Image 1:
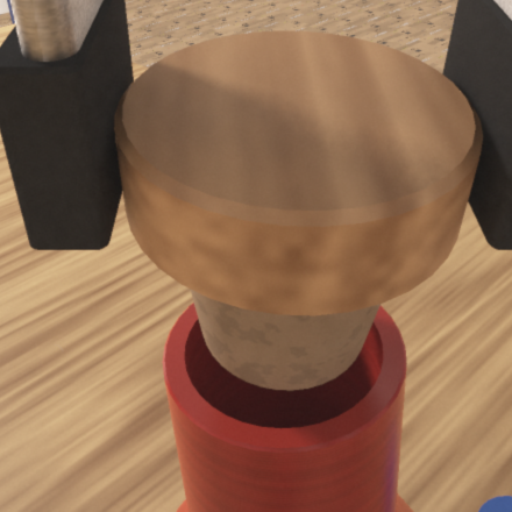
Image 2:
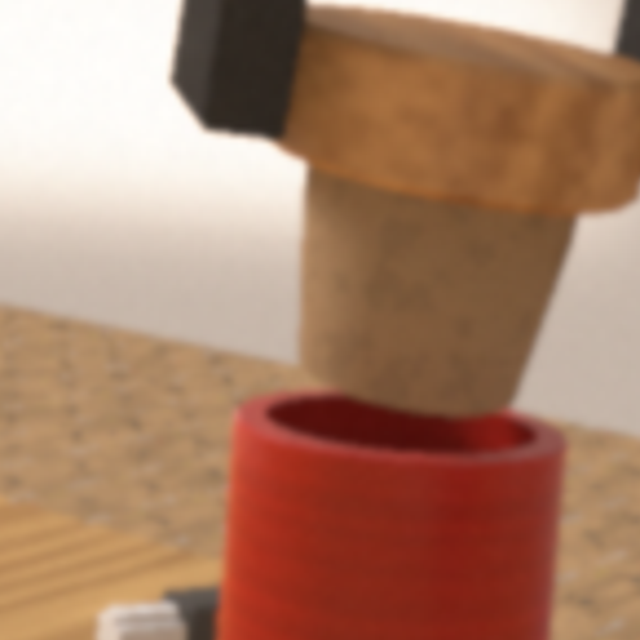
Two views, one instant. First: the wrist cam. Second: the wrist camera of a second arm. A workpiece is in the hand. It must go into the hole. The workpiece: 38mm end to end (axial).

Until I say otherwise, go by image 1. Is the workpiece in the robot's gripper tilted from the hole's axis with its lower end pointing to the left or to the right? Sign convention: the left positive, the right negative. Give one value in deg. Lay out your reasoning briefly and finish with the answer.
Lower end at [282, 319]
30 mm back along its center line: [292, 154]
If it were straight, that would be at [273, 140]
The difference has a component of 17.8 px to the right
At about 8.04 px/mm, that's 17.8 / 8.04 = 2.2 mm
Its top leans asin(2.2 / 30) = 4° that way, so its lower end points to the left
So: 4
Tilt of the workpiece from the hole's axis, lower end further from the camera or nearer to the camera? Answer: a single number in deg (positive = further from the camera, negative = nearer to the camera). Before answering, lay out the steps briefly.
If it were straight, the workpiece would be seen about 47° from end-on
It's seen about 41° from end-on
Its top leans 47 - 41 = 6° nearer to the camera, so its lower end points further from the camera
So: 6
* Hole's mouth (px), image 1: [282, 344]
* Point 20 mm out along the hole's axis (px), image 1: [276, 238]
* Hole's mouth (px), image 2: [400, 422]
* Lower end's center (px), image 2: [406, 376]
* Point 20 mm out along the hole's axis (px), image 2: [415, 242]
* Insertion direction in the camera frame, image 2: [-0.07, 0.99, 0.12]
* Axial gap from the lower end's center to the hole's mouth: 5.1 mm
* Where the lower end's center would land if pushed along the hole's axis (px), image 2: [403, 422]
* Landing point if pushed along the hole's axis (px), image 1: [284, 344]
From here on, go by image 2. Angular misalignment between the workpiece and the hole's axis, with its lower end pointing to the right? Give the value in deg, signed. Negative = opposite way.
-6
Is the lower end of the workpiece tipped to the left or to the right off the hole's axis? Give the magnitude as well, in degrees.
Left, 6°
